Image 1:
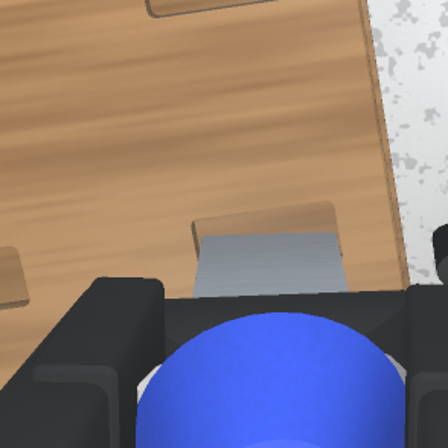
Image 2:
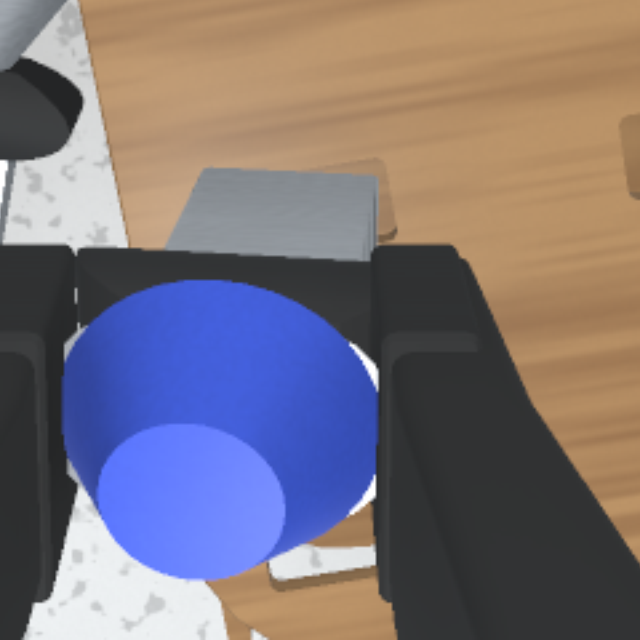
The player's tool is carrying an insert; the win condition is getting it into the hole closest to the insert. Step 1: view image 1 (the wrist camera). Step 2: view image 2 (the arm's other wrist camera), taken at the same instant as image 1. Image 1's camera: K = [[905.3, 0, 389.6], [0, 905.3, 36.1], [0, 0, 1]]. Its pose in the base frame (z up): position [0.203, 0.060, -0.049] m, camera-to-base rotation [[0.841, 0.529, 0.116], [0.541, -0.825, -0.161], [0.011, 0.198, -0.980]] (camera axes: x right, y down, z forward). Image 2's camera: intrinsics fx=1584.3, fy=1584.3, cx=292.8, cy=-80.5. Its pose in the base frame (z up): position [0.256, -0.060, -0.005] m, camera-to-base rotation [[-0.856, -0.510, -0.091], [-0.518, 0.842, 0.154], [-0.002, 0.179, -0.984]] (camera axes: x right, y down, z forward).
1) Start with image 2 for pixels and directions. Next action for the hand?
Tilt the insert's tail end 7 deg right and 3 deg closer to the camera, pivoting on its tip. Roll it 10 deg counterclockwise, as seen from its tail end. Shift the insert 2.1 mm farther from the camera. Then guide it straight in.

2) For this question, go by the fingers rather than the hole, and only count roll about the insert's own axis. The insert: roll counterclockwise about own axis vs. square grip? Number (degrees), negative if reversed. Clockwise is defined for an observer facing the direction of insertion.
0
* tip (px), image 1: (269, 257)
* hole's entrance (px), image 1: (266, 240)
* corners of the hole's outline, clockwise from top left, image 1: (189, 219), (333, 199), (343, 261), (201, 281)
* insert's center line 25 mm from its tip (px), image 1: (271, 330)
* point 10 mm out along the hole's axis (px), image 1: (258, 268)
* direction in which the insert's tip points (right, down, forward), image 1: [-0.14, -0.15, 0.98]
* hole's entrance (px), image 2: (296, 214)
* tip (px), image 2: (291, 202)
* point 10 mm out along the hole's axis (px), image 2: (295, 245)
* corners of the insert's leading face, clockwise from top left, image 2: (208, 167), (374, 175), (374, 237), (209, 228)
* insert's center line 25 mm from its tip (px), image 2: (258, 298)
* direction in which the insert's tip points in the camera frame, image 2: [0.13, -0.23, 0.96]
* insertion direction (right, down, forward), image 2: [0.00, -0.18, 0.98]
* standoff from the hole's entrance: 1.6 mm
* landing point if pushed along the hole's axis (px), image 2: (291, 197)
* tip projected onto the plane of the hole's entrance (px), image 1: (270, 253)

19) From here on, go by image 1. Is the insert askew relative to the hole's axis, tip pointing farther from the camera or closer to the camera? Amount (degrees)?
5 deg farther

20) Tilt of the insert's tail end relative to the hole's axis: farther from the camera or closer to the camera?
closer
